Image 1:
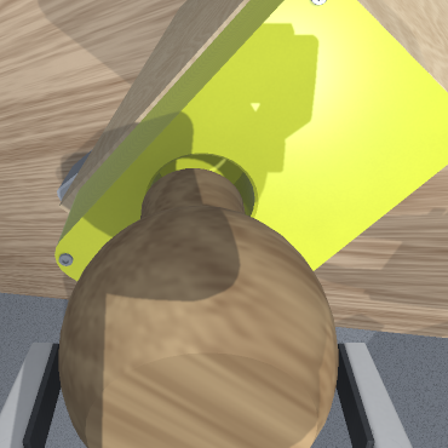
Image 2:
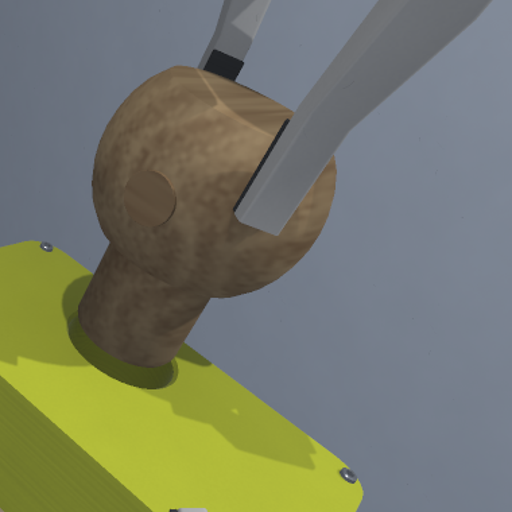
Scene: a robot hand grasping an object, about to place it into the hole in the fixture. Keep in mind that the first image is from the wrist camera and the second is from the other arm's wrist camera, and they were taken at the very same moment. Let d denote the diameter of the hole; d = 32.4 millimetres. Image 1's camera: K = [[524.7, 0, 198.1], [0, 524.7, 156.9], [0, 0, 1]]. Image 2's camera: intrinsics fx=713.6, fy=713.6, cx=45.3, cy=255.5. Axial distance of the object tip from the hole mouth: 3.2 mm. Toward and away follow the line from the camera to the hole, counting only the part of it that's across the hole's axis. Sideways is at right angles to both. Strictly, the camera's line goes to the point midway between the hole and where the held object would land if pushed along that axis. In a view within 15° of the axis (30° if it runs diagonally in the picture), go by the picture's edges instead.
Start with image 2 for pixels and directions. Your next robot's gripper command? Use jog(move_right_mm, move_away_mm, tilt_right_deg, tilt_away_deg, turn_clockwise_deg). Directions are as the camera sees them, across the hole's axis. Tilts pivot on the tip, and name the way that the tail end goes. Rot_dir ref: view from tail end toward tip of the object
jog(1.3, -2.3, 0, 2, 0)
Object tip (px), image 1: (192, 209)
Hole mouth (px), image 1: (201, 203)
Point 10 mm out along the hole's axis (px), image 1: (201, 222)
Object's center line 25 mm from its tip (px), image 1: (195, 265)
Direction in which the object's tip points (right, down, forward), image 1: [-0.03, -0.48, 0.87]
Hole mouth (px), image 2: (122, 346)
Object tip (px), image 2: (125, 331)
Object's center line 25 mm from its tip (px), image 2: (164, 260)
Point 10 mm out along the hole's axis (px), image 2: (138, 318)
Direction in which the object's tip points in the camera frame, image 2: [-0.37, 0.80, 0.47]
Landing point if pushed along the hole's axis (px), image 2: (120, 340)
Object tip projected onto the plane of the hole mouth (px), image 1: (192, 203)
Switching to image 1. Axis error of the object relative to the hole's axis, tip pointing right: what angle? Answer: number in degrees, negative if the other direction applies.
-2
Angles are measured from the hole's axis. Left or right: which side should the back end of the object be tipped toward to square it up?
Left
